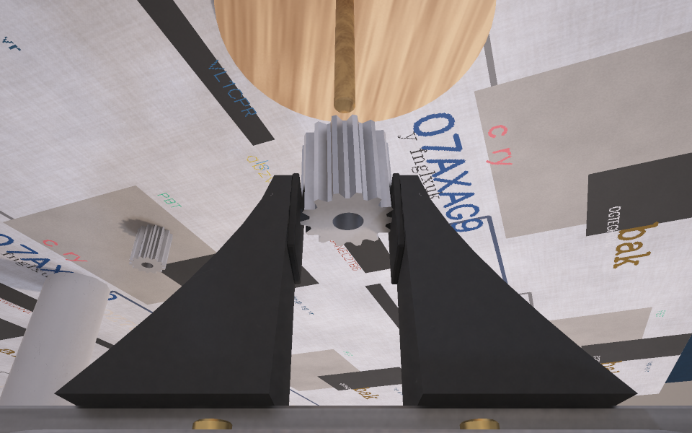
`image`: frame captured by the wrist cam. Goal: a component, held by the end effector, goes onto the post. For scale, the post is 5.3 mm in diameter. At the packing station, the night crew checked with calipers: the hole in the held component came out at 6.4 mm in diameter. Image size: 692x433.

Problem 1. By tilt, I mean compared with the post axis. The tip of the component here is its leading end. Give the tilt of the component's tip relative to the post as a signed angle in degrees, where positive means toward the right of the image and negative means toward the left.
-2°
